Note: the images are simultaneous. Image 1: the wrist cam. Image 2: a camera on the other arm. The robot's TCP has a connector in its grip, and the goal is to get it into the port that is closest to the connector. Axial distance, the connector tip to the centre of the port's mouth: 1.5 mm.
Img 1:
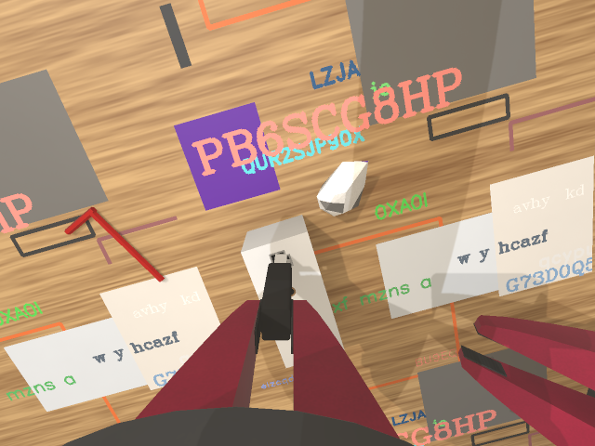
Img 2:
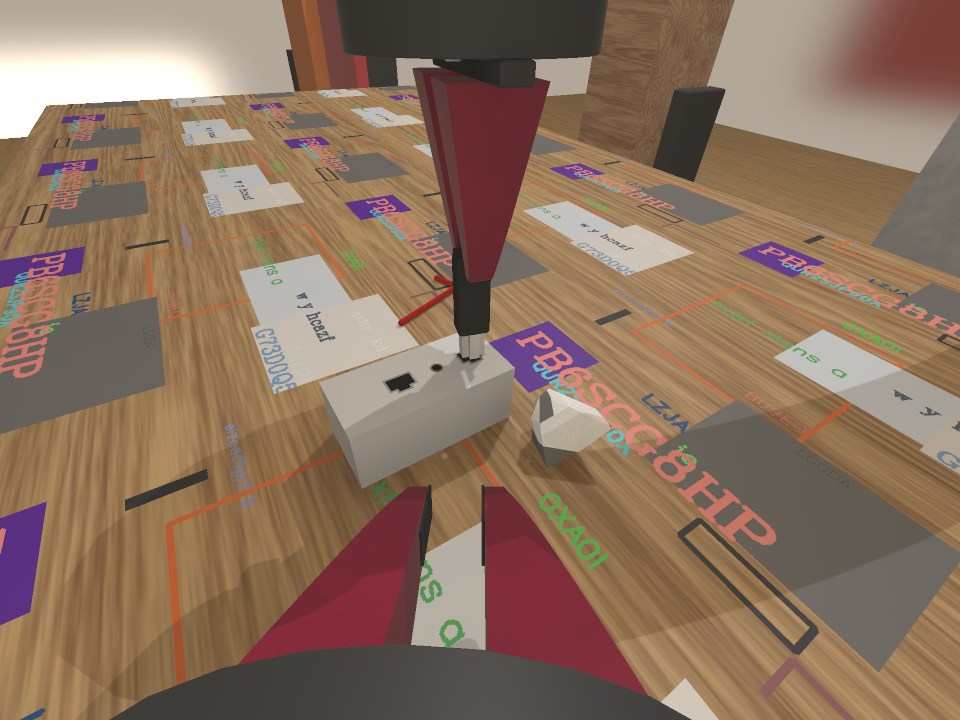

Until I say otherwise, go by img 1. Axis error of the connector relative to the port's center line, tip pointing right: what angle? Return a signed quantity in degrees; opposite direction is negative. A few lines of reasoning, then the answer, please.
Tip at [281, 263]
50 mm back along its center line: [276, 316]
If it were straight, that would be at [282, 315]
The difference has a component of 6.2 px left
At about 2.43 px/mm, that's 6.2 / 2.43 = 2.6 mm
Its rear end leans asin(2.6 / 50) = 3° that way, so its tip points right
Answer: 3
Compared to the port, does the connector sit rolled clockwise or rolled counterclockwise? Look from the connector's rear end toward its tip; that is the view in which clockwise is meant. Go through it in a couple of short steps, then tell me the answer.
Across its tip, its midline runs from [273, 263] to [288, 263]
Matched to the port, that would run from [274, 265] to [288, 261]
So it's rolled about 17° clockwise
Answer: Clockwise
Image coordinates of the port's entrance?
[280, 263]
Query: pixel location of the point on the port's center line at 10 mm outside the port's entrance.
[280, 270]
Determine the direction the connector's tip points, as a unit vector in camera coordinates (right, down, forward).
[0.00, -0.28, 0.96]
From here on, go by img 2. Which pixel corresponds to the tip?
[471, 352]
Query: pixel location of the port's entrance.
[470, 354]
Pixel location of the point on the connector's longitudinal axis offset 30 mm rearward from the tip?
[471, 301]
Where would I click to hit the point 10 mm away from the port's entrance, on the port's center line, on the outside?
[470, 339]
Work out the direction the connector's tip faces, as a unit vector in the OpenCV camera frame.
[-0.01, 0.79, 0.62]
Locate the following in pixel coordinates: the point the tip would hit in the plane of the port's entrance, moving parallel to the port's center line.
[471, 354]
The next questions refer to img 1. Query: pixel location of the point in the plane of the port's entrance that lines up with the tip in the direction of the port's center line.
[281, 262]
